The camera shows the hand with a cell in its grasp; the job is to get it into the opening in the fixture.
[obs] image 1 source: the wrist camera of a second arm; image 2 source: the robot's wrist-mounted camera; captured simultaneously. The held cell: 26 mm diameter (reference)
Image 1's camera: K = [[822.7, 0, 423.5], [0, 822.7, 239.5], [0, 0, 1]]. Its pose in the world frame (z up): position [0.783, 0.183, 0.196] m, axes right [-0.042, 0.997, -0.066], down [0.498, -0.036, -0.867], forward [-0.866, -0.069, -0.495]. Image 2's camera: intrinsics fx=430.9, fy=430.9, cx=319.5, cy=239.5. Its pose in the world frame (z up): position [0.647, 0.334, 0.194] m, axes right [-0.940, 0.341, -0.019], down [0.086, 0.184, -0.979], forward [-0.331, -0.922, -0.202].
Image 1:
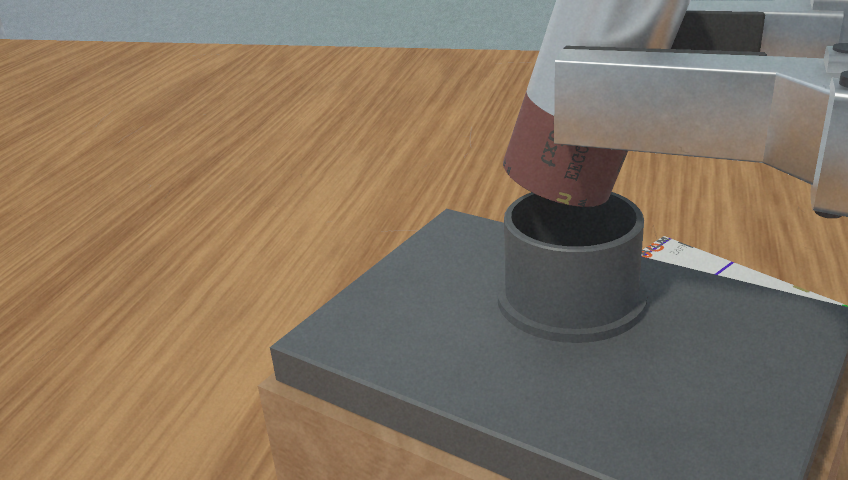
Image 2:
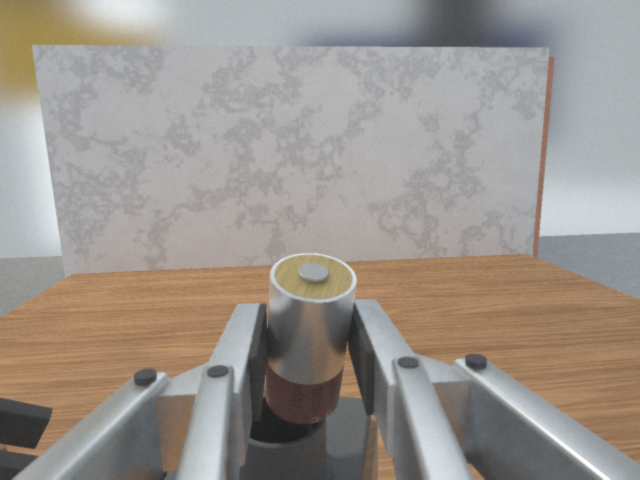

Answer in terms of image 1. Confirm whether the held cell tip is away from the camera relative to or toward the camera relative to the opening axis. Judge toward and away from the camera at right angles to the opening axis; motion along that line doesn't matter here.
Away
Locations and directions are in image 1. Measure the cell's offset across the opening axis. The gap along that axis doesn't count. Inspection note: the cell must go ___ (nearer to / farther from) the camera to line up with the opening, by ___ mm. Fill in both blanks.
Nearer to, 8.7 mm
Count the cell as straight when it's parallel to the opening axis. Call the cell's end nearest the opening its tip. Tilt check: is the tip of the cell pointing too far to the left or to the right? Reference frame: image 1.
left
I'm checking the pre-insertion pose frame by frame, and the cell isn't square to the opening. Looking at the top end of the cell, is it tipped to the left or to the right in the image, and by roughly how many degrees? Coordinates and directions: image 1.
To the right, about 17.9°
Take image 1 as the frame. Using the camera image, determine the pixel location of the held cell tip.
(555, 179)
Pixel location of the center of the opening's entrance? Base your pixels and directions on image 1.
(573, 215)
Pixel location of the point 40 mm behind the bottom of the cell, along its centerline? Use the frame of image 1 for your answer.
(617, 13)
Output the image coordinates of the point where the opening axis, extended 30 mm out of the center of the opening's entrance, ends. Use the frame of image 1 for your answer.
(576, 88)
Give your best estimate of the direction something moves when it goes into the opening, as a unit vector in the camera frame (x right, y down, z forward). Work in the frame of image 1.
[0.07, 0.87, 0.49]
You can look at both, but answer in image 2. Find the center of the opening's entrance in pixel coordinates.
(280, 416)
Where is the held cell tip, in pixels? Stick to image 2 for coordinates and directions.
(302, 393)
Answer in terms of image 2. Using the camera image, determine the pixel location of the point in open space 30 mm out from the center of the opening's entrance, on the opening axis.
(276, 334)
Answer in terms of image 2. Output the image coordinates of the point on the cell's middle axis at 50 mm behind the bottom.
(313, 274)
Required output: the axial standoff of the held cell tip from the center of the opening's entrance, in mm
4.9 mm
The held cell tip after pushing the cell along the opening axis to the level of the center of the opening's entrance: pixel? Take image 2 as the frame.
(302, 405)
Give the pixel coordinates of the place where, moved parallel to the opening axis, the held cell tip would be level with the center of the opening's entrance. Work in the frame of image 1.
(555, 197)
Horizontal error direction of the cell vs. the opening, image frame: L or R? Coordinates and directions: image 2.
R
